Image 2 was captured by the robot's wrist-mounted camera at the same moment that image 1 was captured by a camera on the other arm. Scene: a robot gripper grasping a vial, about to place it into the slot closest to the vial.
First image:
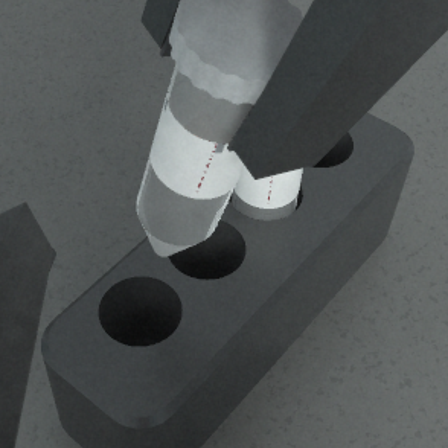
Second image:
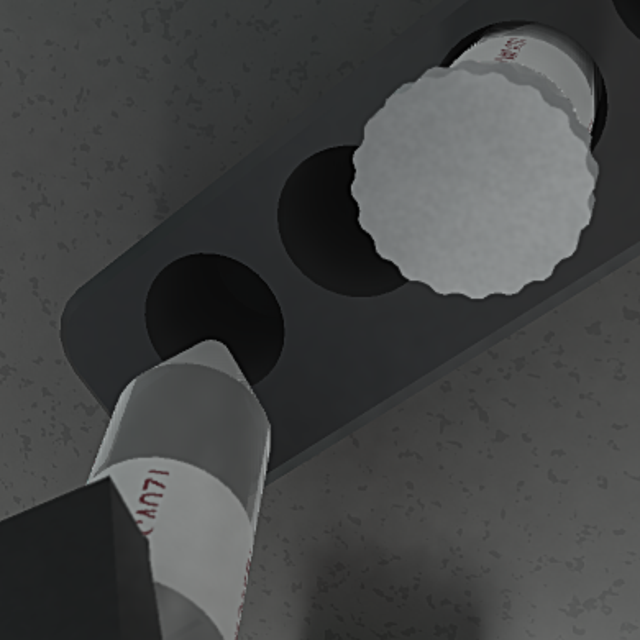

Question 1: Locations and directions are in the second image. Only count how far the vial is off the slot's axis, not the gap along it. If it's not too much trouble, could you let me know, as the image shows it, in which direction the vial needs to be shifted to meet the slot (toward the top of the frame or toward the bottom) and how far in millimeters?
Toward the bottom of the frame, 3.8 mm

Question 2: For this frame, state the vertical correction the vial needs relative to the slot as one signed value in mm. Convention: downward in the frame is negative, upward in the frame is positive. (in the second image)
-3.8 mm

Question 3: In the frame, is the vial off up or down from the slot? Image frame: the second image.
up

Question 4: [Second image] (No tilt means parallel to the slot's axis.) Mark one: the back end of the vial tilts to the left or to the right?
right

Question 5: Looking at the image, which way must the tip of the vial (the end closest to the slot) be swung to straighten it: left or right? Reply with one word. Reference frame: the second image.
right

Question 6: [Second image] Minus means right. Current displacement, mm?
-6.2 mm

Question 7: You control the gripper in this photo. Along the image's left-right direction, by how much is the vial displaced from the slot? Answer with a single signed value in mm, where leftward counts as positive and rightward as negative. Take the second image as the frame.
-6.2 mm

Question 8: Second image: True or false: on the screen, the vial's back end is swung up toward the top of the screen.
False

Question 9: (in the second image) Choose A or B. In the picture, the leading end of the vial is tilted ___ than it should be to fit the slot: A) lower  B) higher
B

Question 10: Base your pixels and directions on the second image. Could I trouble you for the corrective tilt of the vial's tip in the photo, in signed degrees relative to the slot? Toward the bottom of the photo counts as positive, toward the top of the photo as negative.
+8°
